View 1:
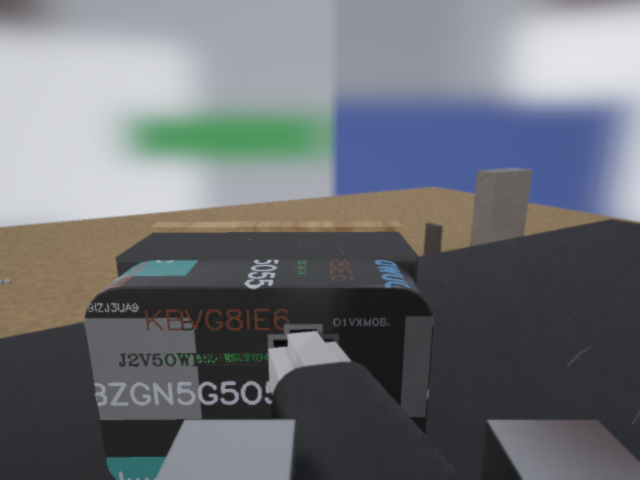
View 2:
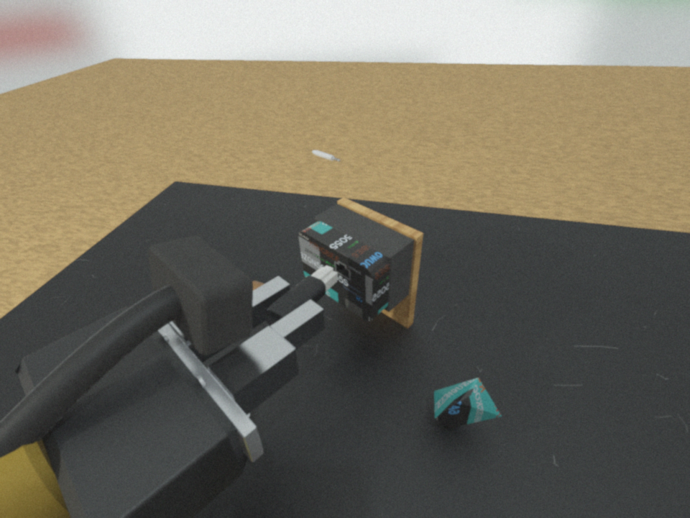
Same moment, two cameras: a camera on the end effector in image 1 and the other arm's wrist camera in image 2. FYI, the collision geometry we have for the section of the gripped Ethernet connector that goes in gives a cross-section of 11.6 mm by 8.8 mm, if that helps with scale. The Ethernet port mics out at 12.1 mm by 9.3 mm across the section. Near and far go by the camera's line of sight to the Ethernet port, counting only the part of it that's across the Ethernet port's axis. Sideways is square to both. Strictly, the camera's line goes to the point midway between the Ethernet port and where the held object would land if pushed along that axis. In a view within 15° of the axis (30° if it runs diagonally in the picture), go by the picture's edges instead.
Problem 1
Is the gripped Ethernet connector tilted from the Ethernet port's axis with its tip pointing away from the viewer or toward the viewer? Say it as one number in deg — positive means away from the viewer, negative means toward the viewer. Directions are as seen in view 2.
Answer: 15

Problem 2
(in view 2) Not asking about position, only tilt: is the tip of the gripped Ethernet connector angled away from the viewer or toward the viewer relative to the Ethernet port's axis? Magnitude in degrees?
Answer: away, 15°

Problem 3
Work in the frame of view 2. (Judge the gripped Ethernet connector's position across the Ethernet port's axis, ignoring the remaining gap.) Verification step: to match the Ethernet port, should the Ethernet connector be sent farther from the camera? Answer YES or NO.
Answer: YES

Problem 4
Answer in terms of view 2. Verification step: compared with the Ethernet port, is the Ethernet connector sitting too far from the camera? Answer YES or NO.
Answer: NO
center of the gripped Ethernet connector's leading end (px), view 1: [302, 363]
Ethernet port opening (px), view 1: [303, 355]
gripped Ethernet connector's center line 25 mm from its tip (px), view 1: [345, 446]
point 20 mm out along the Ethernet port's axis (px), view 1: [300, 422]
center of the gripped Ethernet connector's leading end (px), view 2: [329, 273]
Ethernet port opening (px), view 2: [342, 270]
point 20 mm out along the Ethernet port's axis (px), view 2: [320, 286]
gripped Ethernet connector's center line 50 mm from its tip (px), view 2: [278, 317]
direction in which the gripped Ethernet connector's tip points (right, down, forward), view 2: [0.51, -0.44, 0.74]
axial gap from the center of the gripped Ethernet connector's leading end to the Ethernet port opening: 11.4 mm
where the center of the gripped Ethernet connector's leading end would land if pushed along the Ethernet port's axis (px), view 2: [342, 265]
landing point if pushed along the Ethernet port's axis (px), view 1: [304, 331]

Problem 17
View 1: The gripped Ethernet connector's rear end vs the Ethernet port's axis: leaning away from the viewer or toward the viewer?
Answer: toward
